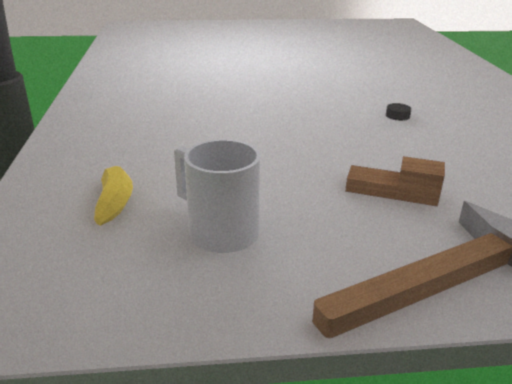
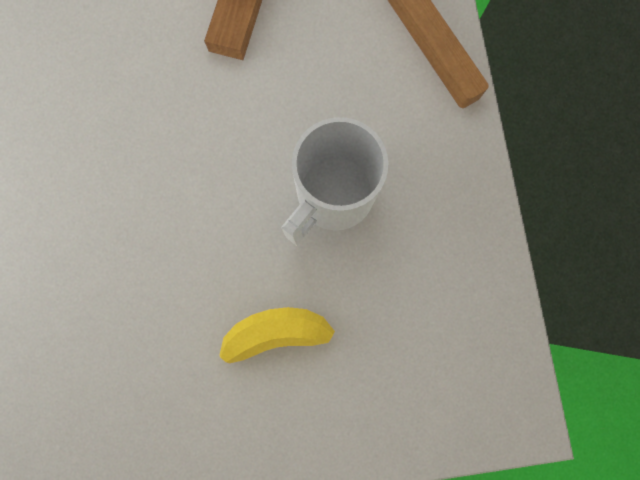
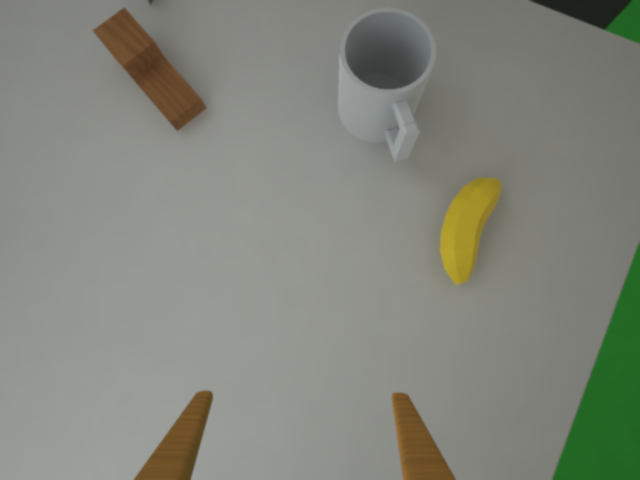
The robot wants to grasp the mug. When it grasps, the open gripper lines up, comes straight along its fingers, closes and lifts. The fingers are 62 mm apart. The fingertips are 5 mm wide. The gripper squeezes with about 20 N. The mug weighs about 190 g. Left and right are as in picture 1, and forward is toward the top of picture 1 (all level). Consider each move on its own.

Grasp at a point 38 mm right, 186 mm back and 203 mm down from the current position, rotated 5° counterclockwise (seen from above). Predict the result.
It's held firmly, and lifts cleanly.

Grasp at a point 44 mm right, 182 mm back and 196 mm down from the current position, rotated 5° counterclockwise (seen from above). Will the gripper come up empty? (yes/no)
no

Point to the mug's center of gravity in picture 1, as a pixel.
(219, 197)
